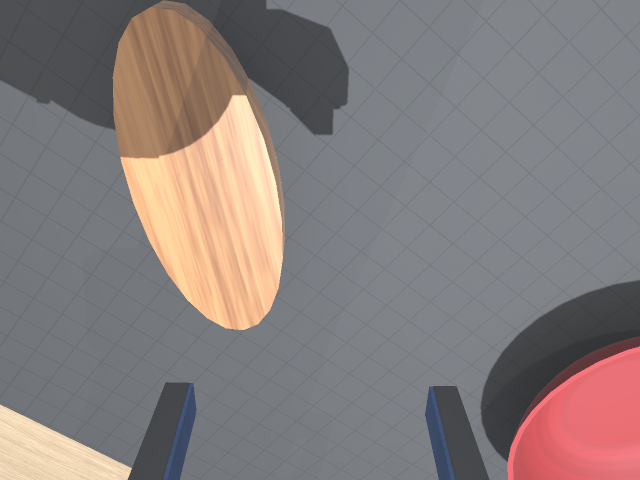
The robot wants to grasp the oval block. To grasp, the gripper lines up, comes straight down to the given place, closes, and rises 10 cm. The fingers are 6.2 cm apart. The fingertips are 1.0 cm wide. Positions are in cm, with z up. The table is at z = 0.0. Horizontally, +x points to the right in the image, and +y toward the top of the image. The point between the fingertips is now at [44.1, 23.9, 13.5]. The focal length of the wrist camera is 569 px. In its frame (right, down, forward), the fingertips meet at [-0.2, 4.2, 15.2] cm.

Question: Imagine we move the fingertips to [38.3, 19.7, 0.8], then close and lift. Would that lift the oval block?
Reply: No

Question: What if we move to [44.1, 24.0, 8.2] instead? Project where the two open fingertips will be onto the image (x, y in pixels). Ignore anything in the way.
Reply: [223, 284] and [402, 287]

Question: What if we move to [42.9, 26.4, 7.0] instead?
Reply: [186, 206] and [366, 209]

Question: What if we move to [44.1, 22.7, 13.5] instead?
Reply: [199, 429] and [422, 432]
